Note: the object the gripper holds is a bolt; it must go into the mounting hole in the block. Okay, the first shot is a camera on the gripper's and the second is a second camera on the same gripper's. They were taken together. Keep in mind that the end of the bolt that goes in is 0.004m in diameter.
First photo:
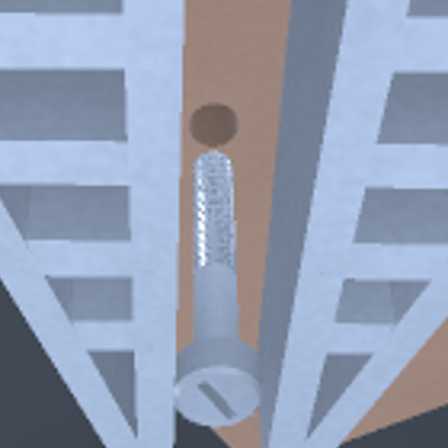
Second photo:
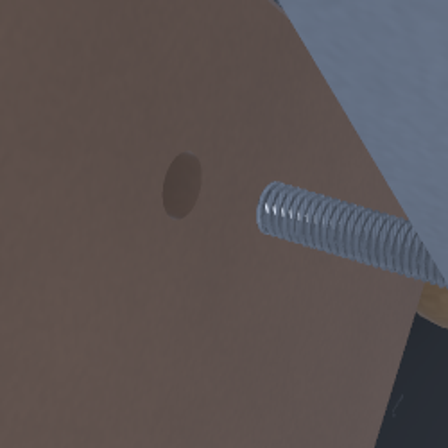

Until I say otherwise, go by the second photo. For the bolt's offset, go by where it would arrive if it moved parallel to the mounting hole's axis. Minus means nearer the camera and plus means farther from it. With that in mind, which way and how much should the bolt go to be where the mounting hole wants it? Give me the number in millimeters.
+1 mm

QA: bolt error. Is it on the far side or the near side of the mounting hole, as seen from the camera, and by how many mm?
Near side, 1 mm
